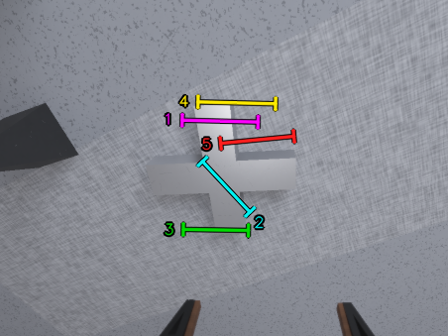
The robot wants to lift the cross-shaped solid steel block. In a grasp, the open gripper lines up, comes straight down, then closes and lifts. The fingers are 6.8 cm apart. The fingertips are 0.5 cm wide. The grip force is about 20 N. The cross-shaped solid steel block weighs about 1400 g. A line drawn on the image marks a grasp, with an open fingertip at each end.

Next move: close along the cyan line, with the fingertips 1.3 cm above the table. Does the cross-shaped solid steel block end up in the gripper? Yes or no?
No
